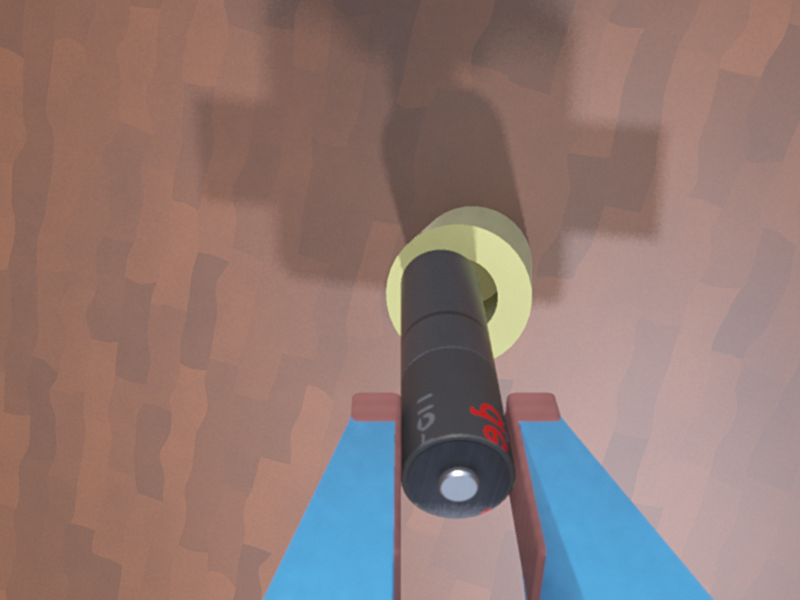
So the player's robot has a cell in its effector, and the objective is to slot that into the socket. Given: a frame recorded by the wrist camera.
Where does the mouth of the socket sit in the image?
(457, 297)

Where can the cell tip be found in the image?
(439, 283)

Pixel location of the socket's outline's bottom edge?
(457, 335)

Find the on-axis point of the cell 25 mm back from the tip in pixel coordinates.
(447, 363)

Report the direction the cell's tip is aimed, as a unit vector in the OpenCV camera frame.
[0.00, -0.51, 0.86]

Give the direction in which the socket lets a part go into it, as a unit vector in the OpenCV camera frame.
[0.18, -0.22, 0.96]

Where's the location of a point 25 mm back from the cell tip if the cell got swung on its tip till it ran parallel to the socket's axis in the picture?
(418, 316)

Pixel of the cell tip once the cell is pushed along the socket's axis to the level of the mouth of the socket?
(442, 278)

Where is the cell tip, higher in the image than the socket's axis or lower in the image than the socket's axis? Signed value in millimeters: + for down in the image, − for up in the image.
-3.4

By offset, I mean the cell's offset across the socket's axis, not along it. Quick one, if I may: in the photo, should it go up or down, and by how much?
Down, 3.4 mm

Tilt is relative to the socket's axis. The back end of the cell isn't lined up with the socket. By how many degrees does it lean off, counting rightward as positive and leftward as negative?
+10°

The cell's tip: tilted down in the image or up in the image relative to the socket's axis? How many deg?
18° up

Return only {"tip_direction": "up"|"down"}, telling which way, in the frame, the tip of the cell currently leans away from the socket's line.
{"tip_direction": "up"}

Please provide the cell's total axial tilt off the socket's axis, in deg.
20
